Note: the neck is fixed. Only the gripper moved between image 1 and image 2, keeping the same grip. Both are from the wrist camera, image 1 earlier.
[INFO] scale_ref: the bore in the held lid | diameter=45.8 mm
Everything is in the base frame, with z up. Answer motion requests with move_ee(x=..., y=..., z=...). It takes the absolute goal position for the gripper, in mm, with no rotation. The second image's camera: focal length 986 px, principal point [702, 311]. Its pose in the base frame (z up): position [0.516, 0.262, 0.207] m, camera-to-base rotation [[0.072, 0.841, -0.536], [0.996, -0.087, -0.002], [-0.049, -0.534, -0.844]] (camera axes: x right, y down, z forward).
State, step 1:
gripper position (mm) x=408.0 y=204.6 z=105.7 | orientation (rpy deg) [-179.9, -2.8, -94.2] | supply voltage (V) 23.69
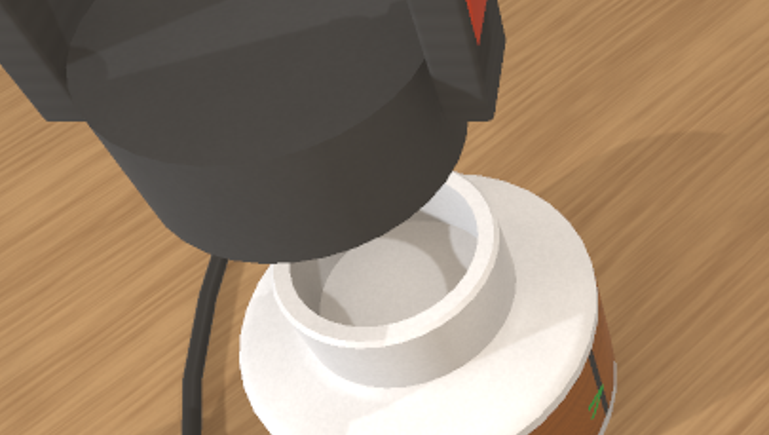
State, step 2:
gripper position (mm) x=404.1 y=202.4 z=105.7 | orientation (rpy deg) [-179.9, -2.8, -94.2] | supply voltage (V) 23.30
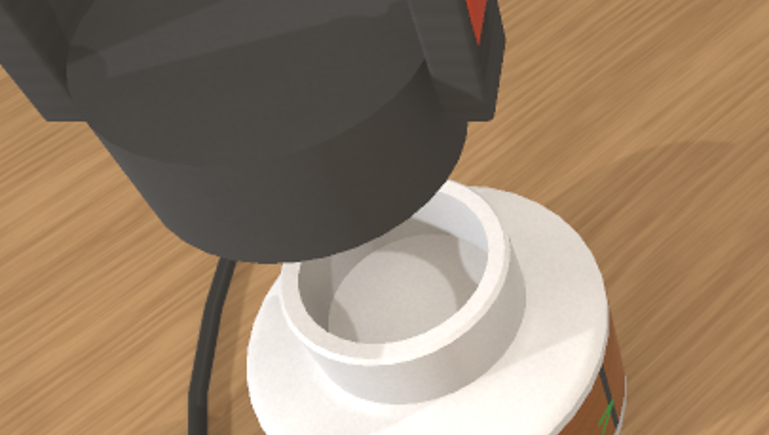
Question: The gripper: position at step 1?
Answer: x=408.0 y=204.6 z=105.7
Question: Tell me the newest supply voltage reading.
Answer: 23.30 V
